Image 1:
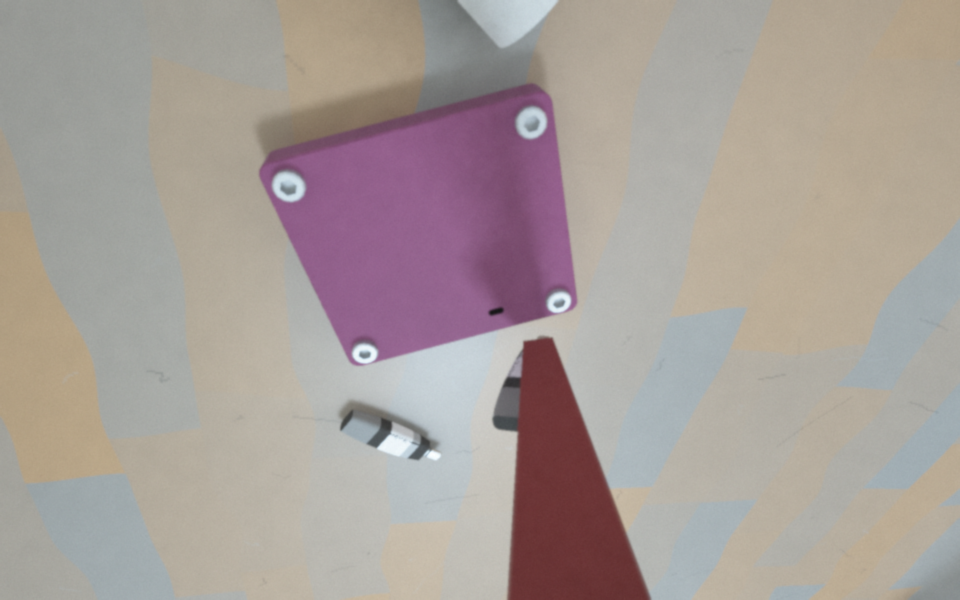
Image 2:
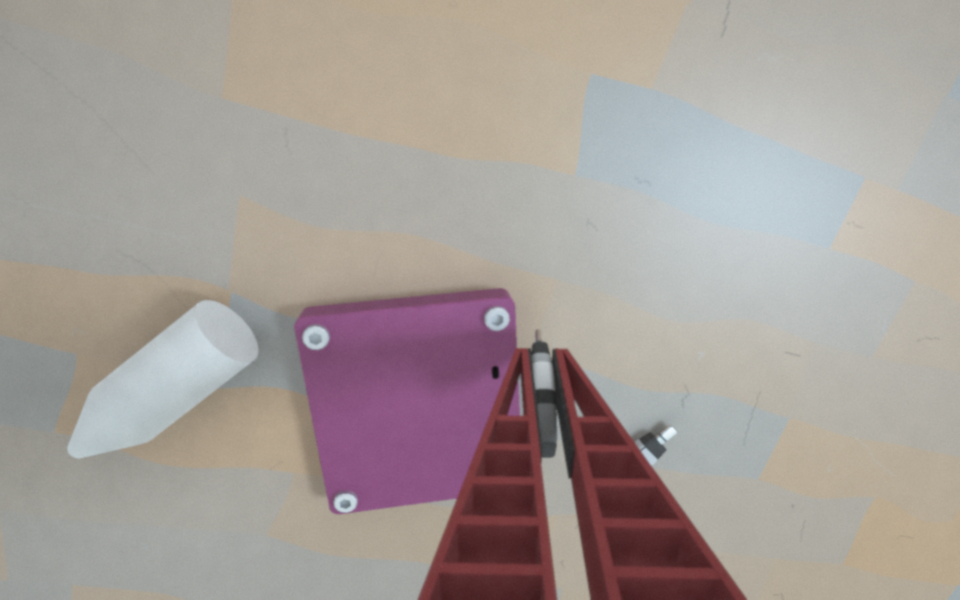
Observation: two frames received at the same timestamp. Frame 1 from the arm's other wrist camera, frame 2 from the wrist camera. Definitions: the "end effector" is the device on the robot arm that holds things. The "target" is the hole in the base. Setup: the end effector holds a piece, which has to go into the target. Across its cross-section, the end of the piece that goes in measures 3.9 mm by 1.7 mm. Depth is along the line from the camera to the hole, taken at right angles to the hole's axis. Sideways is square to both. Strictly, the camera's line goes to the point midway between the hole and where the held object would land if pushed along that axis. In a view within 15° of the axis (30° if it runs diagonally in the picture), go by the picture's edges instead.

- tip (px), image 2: x=537, y=333
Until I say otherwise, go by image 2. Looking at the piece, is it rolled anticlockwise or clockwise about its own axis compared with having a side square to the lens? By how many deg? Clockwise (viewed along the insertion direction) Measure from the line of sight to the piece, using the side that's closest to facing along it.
clockwise, 7°
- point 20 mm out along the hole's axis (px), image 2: x=507, y=409
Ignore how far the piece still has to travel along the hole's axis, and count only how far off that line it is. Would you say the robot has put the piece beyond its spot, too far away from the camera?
No
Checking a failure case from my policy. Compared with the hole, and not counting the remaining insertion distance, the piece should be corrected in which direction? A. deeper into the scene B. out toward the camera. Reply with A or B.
A
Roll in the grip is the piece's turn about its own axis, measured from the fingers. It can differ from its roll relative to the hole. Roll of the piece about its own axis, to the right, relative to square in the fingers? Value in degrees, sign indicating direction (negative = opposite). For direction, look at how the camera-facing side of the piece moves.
0
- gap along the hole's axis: 1.2 mm
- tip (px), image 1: x=544, y=338
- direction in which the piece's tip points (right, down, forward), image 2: [0.02, -0.71, 0.71]
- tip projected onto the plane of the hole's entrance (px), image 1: x=543, y=335
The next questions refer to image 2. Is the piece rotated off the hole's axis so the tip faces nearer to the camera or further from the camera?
nearer
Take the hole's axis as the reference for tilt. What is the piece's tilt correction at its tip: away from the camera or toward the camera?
The tip needs 22° away from the camera.
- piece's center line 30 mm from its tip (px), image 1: x=515, y=408
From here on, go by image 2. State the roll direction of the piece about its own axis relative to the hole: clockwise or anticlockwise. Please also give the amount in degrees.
clockwise, 2°
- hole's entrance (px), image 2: x=495, y=372
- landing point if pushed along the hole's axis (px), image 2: x=537, y=331
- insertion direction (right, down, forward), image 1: [-0.15, -0.55, 0.82]
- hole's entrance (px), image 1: x=496, y=311
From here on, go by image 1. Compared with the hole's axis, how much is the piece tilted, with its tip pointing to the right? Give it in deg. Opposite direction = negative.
25
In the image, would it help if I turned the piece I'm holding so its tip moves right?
No
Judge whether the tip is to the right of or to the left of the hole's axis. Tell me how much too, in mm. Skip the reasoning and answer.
right, 9.9 mm
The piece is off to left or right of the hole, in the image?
Right
